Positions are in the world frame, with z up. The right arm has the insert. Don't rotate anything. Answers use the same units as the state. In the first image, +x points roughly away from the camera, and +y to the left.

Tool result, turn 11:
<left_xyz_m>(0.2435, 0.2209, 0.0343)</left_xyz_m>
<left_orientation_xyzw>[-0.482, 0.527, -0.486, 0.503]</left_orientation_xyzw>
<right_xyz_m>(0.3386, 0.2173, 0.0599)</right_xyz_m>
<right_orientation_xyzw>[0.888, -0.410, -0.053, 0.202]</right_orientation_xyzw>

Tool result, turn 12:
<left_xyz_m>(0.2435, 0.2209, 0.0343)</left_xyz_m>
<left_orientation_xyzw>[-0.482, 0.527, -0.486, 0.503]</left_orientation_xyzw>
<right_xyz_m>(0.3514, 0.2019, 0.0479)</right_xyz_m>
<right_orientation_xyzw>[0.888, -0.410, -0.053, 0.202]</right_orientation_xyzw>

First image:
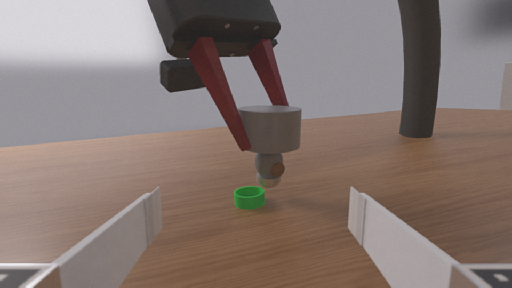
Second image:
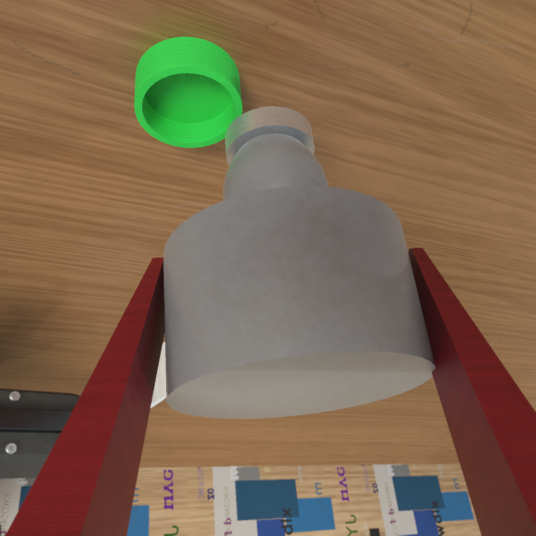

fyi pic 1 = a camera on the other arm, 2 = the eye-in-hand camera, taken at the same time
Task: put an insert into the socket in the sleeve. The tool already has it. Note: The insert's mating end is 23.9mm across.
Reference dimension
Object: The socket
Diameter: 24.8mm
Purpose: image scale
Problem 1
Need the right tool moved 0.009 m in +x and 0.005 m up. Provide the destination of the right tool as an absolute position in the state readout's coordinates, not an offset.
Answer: (0.3604, 0.2019, 0.0529)
